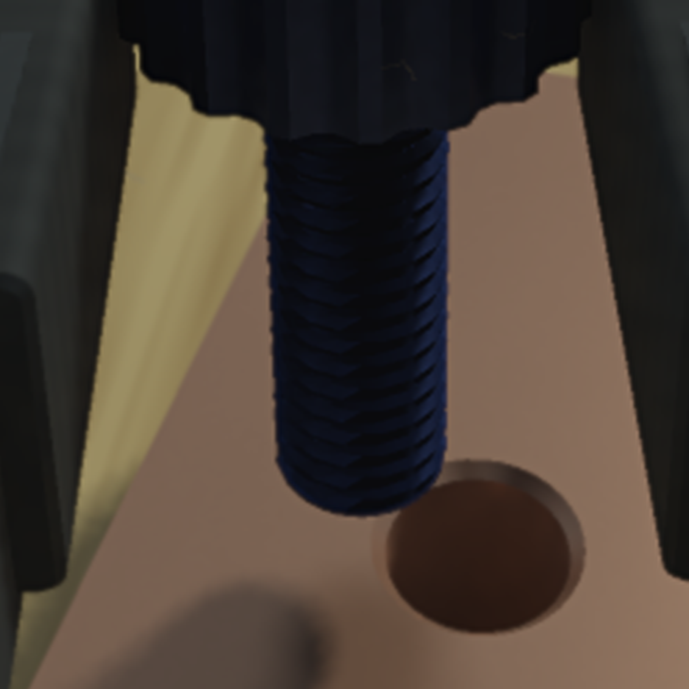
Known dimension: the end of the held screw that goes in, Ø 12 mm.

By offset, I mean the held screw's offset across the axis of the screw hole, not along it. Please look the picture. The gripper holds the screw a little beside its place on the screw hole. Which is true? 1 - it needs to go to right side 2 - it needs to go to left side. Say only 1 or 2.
1
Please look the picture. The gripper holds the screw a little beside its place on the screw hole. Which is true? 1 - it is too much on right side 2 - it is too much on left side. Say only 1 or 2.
2
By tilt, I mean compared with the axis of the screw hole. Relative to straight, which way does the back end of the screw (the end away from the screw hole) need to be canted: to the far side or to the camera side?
Camera side
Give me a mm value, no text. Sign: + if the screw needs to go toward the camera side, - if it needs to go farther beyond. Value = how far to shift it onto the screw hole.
-1
